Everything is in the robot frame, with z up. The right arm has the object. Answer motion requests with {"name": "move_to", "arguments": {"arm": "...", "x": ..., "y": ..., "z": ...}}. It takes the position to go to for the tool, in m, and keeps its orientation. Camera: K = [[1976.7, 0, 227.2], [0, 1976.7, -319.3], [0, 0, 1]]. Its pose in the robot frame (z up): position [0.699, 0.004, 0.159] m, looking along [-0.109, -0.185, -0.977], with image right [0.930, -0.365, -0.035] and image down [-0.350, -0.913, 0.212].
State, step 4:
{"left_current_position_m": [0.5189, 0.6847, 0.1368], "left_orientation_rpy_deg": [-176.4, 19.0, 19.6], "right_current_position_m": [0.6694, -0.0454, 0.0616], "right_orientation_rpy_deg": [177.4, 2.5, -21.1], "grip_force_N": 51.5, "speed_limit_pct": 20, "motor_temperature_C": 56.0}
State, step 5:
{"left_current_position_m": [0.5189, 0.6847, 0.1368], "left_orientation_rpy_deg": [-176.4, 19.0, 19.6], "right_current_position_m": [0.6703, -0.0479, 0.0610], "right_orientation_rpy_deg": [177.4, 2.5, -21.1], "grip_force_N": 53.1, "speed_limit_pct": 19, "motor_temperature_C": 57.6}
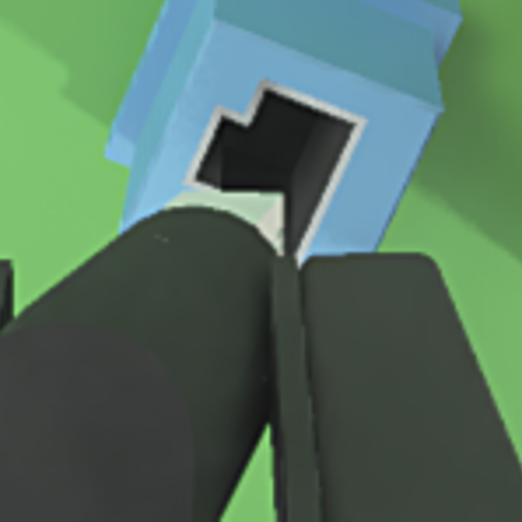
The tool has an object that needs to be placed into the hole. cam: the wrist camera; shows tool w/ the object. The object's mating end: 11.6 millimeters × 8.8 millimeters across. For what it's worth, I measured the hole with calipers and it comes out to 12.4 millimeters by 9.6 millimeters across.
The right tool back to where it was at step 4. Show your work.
Now at [0.6703, -0.0479, 0.0610]
Move by [-0.0009, 0.0025, 0.0006]
x: 0.6703 - 0.0009 = 0.6694
y: -0.0479 + 0.0025 = -0.0454
z: 0.0610 + 0.0006 = 0.0616
Answer: {"name": "move_to", "arguments": {"arm": "right", "x": 0.6694, "y": -0.0454, "z": 0.0616}}

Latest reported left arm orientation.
[-176.4, 19.0, 19.6]

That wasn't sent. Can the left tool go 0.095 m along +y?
{"name": "move_to", "arguments": {"arm": "left", "x": 0.5189, "y": 0.7797, "z": 0.1368}}

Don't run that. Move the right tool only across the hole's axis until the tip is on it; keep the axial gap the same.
{"name": "move_to", "arguments": {"arm": "right", "x": 0.6726, "y": -0.0501, "z": 0.0610}}
